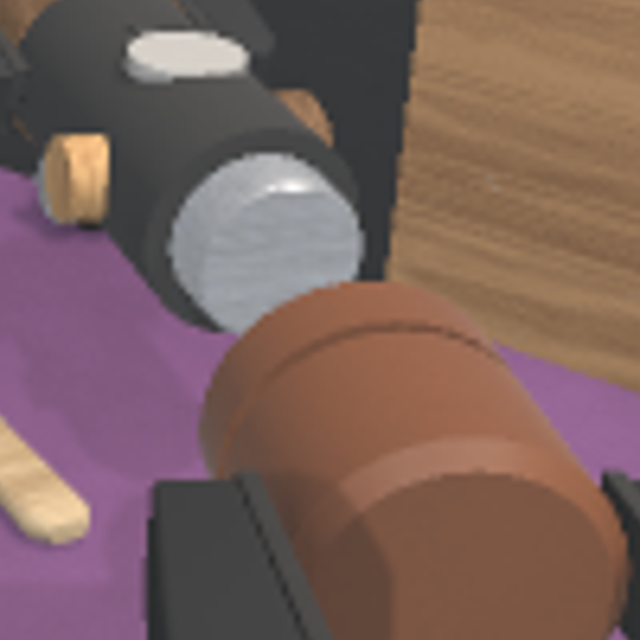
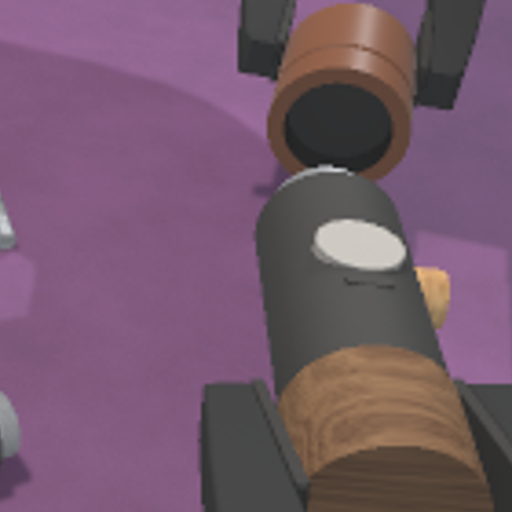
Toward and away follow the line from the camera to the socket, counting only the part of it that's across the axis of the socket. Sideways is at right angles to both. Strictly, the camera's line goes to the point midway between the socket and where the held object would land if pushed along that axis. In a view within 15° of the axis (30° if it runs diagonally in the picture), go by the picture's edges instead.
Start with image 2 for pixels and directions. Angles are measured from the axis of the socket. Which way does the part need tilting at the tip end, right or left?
Right
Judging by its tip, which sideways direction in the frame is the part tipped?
Left
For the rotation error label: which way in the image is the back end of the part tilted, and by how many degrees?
Right, 11°
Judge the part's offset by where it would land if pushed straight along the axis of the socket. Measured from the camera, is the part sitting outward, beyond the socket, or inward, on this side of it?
Inward
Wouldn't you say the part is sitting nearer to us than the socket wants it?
Yes
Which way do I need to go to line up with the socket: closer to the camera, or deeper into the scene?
Deeper into the scene.
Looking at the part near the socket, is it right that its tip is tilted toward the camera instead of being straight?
No
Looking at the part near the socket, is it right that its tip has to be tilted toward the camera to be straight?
Yes
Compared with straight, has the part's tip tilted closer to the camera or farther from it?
Farther from the camera.
